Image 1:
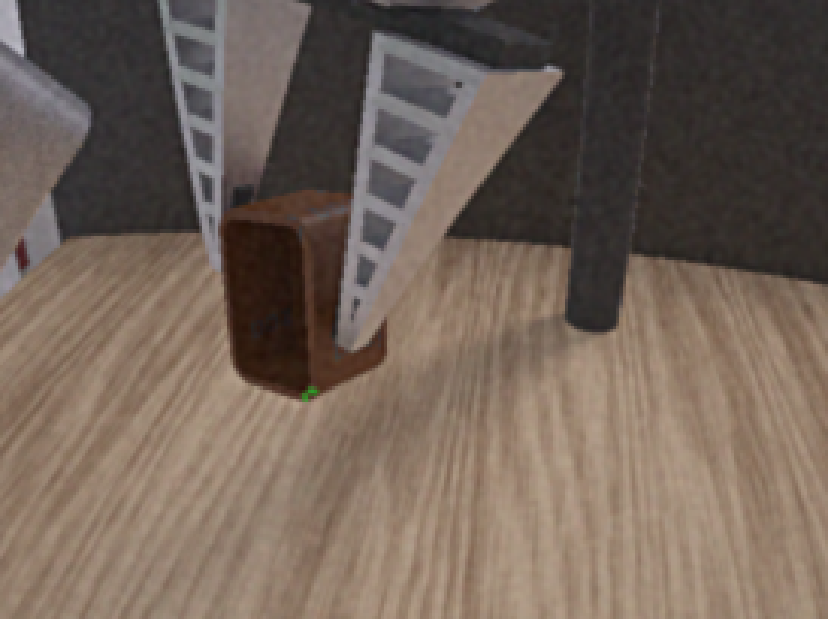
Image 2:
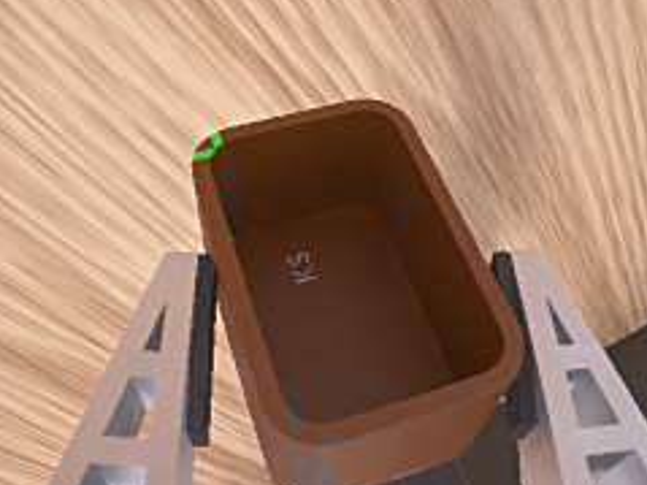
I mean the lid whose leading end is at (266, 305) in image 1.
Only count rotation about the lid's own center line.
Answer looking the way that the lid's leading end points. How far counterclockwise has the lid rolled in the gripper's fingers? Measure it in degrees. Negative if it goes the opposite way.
-17

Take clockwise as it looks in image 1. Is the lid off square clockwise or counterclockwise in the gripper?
Counterclockwise
